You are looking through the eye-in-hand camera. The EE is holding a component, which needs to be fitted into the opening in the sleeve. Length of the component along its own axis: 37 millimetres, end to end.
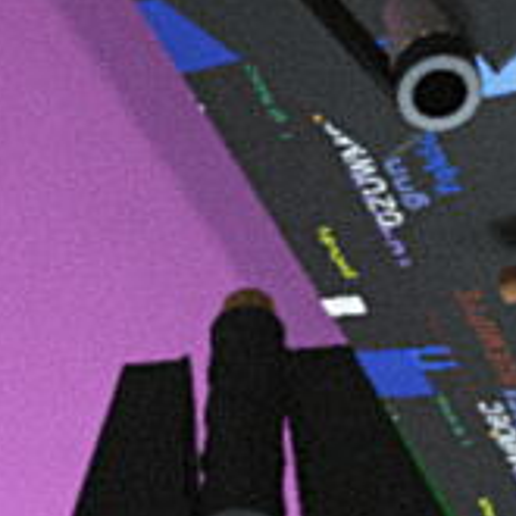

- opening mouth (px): [439, 94]
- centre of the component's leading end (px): [248, 308]
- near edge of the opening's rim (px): [439, 68]
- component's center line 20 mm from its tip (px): [244, 418]
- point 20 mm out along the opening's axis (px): [455, 179]
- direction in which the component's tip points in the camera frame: [0.04, -0.69, 0.72]
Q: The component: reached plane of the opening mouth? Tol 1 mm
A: no
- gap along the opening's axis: 22 mm
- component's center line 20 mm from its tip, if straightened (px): [243, 418]
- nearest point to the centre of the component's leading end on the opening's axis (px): [457, 188]
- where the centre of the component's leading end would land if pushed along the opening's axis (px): [252, 210]
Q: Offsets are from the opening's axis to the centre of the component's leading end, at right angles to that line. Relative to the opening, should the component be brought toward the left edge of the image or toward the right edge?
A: It should be brought toward the right edge.
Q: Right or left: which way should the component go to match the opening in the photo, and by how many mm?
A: Right, 26 mm
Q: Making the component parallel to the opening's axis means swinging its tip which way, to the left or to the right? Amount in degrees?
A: 0 deg
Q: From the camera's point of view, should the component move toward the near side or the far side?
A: Toward the near side.
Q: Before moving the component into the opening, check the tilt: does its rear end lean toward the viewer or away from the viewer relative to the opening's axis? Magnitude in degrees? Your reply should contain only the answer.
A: 0 deg
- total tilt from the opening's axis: 0 deg
